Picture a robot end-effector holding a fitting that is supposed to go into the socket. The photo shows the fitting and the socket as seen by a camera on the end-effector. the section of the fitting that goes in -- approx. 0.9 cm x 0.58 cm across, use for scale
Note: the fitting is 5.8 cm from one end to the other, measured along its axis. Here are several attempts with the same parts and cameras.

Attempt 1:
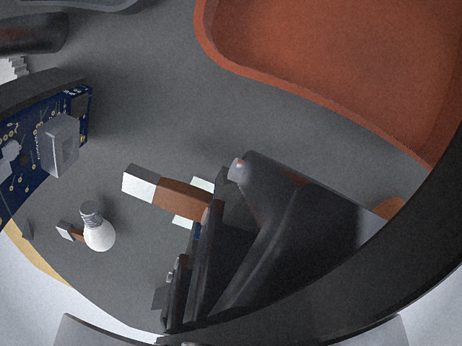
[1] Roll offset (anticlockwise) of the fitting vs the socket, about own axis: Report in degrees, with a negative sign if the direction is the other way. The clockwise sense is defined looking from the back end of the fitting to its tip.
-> 0.0
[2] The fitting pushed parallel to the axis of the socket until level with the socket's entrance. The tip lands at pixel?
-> [67, 149]
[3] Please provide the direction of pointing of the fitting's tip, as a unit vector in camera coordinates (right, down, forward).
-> [-0.90, -0.37, -0.22]
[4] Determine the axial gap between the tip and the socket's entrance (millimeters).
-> 27.2 mm

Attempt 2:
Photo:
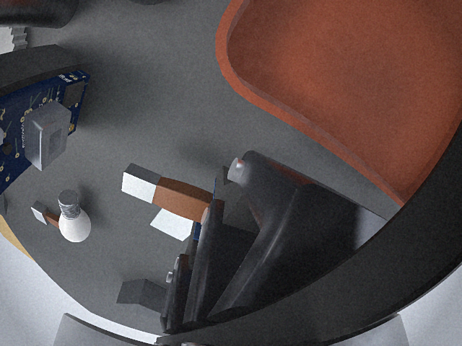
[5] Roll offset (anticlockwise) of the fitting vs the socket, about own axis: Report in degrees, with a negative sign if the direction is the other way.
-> 0.0
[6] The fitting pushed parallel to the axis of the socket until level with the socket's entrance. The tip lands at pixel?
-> [64, 134]
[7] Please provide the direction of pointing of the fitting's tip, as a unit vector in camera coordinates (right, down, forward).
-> [-0.90, -0.37, -0.22]
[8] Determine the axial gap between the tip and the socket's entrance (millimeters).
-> 29.6 mm

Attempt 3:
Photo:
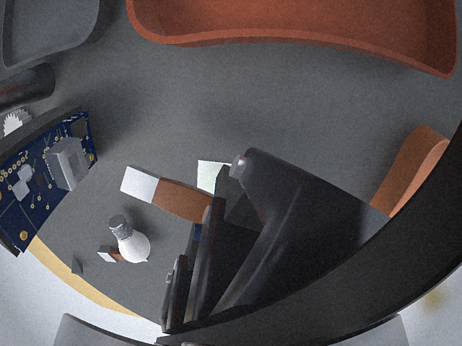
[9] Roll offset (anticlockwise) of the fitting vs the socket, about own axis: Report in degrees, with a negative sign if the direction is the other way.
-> -28.0
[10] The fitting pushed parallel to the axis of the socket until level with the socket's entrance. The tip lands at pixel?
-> [66, 168]
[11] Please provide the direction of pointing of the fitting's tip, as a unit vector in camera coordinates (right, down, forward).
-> [-0.90, -0.37, -0.22]
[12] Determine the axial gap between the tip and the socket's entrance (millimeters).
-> 31.4 mm

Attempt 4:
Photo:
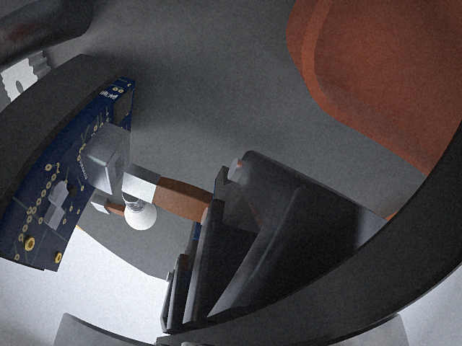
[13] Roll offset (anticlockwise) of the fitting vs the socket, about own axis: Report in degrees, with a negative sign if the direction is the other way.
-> -17.8
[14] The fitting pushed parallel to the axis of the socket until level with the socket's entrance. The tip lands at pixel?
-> [118, 173]
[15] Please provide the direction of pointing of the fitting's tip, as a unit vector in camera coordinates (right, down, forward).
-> [-0.90, -0.37, -0.22]
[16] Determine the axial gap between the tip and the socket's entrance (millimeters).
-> 3.0 mm

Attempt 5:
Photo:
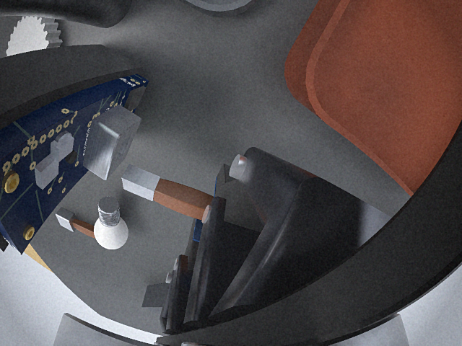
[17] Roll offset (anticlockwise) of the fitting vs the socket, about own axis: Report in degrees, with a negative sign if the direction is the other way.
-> 21.6
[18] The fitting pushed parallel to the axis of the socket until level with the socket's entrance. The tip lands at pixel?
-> [114, 169]
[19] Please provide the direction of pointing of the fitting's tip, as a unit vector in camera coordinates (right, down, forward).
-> [-0.90, -0.37, -0.22]
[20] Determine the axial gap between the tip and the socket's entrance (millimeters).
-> 4.7 mm

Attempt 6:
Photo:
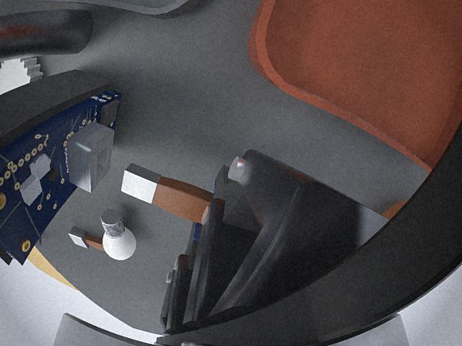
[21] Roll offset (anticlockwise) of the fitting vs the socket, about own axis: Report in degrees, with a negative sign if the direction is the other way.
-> -6.7
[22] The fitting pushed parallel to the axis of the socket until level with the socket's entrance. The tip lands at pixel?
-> [101, 165]
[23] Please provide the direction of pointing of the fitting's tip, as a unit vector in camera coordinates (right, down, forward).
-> [-0.90, -0.37, -0.22]
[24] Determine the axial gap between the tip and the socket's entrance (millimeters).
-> 10.3 mm

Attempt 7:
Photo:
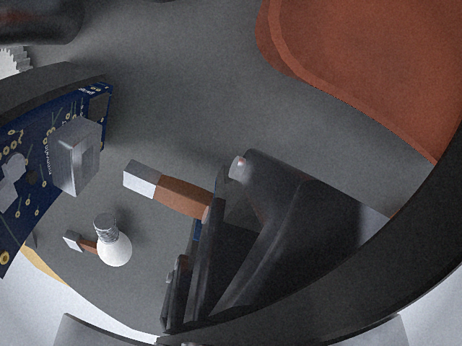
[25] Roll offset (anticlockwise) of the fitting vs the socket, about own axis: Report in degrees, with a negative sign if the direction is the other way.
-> 13.0
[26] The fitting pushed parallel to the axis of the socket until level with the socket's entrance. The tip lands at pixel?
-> [101, 160]
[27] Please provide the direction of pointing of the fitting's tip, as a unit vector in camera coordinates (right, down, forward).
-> [-0.89, -0.40, -0.23]
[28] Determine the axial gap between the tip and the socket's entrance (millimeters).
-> 10.9 mm

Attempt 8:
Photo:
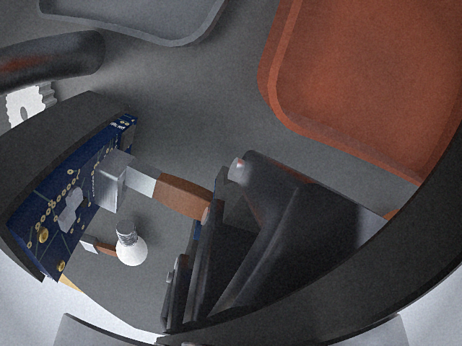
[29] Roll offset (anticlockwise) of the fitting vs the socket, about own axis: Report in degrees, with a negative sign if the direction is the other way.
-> -1.1
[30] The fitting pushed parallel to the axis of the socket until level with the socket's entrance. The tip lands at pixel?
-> [128, 170]
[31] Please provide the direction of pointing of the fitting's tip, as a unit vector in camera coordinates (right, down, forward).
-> [-0.90, -0.41, -0.13]
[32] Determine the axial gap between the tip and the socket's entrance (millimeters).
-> 0.5 mm
